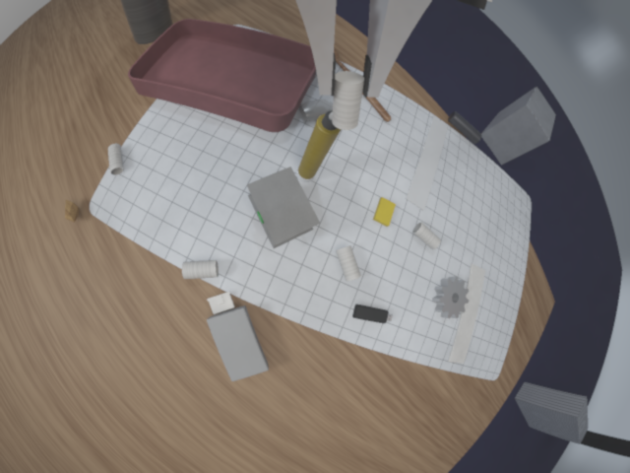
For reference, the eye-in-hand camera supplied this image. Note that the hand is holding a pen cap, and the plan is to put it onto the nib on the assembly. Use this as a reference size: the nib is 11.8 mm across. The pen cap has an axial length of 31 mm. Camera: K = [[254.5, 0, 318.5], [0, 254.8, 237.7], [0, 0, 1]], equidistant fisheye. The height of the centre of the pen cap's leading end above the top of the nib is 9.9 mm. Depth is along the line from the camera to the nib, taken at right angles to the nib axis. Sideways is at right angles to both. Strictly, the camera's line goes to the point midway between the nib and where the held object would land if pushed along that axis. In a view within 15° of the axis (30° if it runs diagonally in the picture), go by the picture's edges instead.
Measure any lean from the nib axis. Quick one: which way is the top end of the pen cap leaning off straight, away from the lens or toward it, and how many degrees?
Away from the lens, 11°

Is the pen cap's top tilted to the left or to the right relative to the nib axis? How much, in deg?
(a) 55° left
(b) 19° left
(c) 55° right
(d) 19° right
b

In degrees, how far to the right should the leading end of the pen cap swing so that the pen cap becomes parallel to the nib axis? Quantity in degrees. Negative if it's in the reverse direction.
-19

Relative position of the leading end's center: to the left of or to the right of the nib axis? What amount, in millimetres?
right, 8.3 mm

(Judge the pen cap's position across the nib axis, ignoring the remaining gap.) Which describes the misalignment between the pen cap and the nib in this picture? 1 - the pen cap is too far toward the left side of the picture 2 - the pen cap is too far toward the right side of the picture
2

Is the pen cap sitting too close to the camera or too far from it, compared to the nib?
Too close

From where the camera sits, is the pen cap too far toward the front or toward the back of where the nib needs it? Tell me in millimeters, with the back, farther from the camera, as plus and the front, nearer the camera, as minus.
-11.8 mm
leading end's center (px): (345, 122)
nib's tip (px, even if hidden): (335, 112)
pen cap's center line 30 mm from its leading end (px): (349, 78)
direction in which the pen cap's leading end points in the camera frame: [0.00, 0.45, 0.89]
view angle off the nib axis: 41°
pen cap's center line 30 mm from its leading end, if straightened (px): (364, 90)
